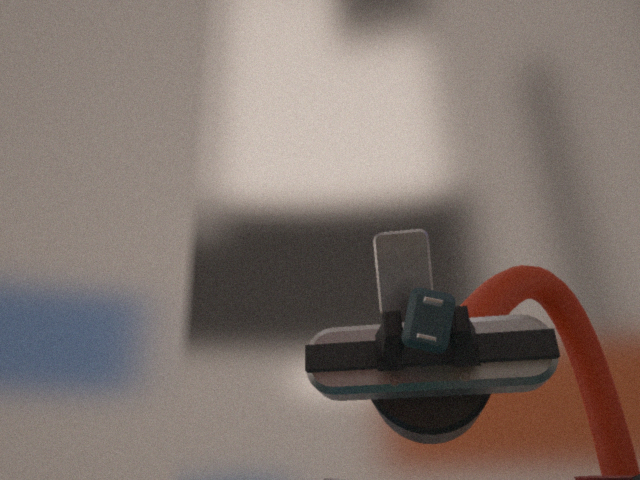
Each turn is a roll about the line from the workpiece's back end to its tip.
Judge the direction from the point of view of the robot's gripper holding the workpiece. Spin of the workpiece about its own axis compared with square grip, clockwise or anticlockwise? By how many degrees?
17° anticlockwise

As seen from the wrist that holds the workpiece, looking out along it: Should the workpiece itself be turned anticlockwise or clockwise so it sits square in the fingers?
Clockwise
